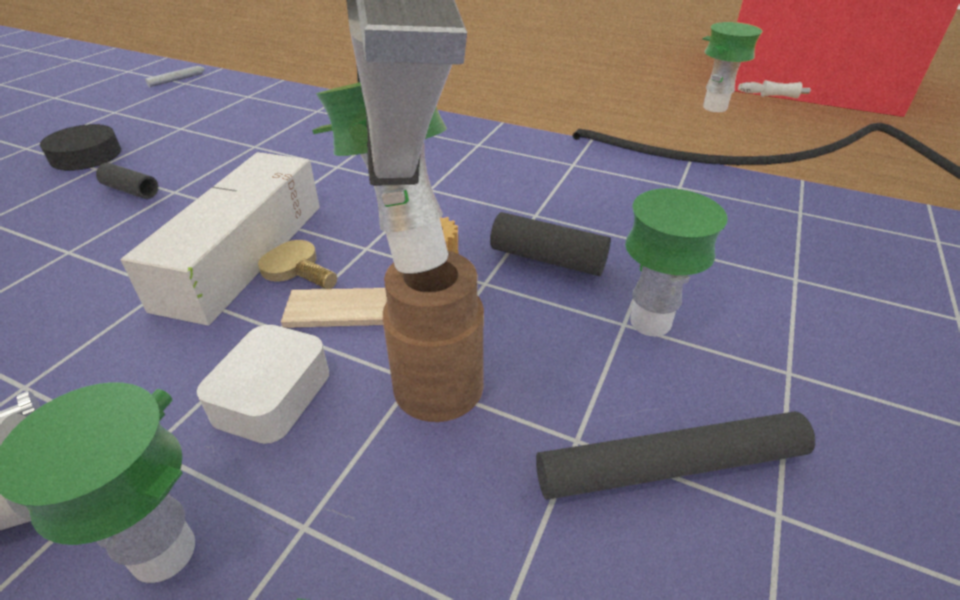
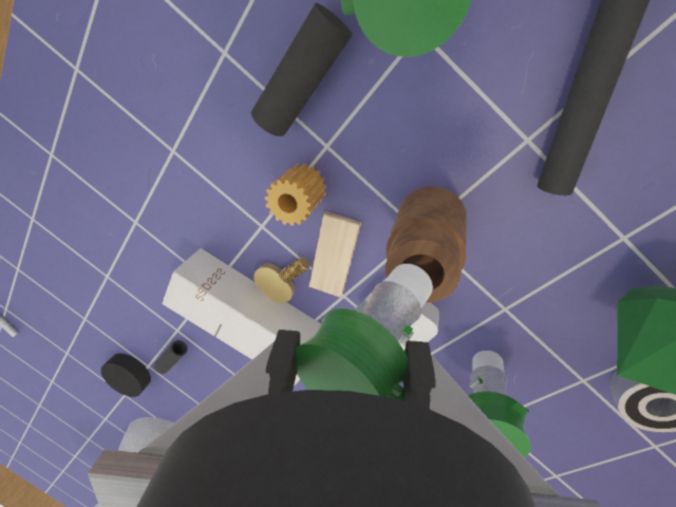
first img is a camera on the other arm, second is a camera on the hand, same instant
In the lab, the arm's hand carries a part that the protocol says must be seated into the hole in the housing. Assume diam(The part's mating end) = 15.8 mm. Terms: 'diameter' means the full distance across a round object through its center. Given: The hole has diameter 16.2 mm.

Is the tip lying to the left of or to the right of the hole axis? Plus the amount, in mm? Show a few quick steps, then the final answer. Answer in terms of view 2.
Tip at (412, 281), hole at (421, 273)
Gap along the axis ≈ 3.0 mm
Pushed straight in, it lands at (413, 276)
Its miss has a component of 7.2 px left
Scale that way ≈ 2.77 px/mm
Offset = 7.2 / 2.77 = 2.6 mm
Answer: left, 2.6 mm
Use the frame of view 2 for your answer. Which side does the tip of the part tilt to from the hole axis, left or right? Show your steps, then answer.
Tip at (412, 281)
50 mm back along its center line: (337, 383)
If it were straight, that would be at (390, 387)
The difference has a component of 55.3 px left
At about 3.71 px/mm, that's 55.3 / 3.71 = 14.9 mm
Its back end leans asin(14.9 / 50) = 17° that way, so its tip points right
Answer: right
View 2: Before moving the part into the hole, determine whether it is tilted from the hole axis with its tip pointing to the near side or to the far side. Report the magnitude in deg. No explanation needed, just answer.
near side, 9°
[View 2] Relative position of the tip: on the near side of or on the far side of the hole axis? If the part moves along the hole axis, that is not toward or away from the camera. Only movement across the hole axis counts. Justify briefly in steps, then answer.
View 2: tip at (412, 281), hole at (421, 273)
View 1: tip at (422, 262), hole at (430, 275)
Let g be the gap along the axis, d the offset away from view 2's camera, and s the offset to the right in view 2
s ≈ -2.6 mm
In view 2 it looks 3.3 mm out along the axis: 0.54 g + 0.84 d + 0.01 s = 3.3
In view 1 it looks 3.9 mm out along the axis: 0.79 g - 0.05 d - 0.61 s = 3.9
Solving: g = 3.1 mm, d = 2.0 mm
Answer: far side
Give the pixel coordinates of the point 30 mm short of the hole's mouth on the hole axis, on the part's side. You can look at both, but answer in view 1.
(424, 183)
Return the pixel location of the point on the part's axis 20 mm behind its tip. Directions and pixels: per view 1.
(405, 196)
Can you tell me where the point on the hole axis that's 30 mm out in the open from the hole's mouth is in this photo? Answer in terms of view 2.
(412, 326)
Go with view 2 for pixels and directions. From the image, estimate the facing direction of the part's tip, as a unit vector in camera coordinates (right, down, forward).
[0.55, -0.53, 0.64]
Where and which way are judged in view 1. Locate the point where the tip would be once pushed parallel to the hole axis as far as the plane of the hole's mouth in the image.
(422, 270)
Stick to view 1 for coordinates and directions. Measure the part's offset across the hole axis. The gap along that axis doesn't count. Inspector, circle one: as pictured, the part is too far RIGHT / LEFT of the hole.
Left
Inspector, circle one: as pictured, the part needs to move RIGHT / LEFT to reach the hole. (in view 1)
Right
